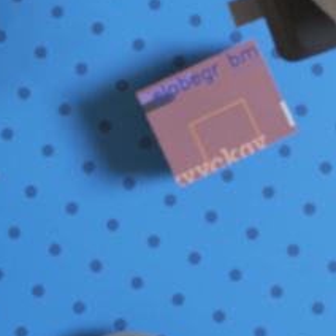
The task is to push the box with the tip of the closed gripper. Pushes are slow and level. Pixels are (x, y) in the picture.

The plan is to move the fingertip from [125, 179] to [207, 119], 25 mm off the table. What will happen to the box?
It slides along with almost no turn.
